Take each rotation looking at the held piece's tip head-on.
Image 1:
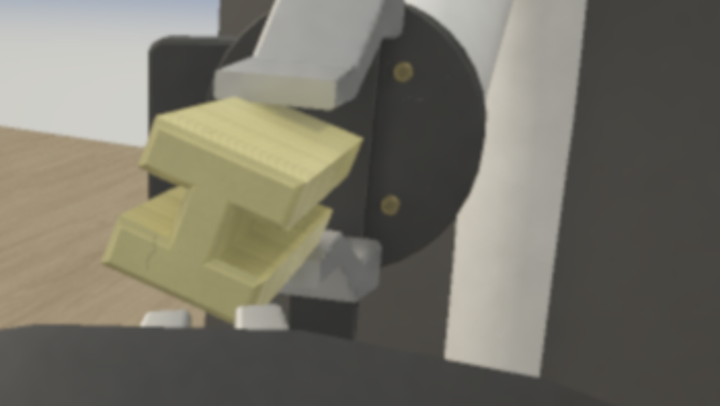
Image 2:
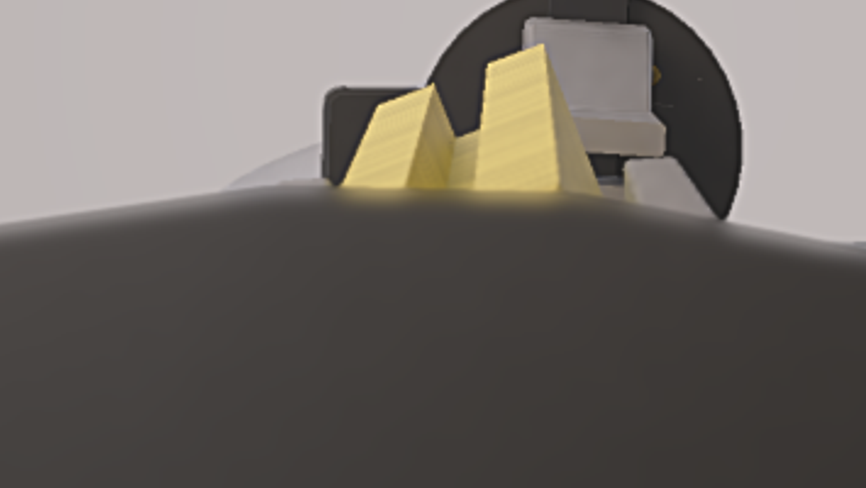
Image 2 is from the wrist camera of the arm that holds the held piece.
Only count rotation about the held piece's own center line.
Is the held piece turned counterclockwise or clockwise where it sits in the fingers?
clockwise
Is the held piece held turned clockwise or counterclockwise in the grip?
clockwise
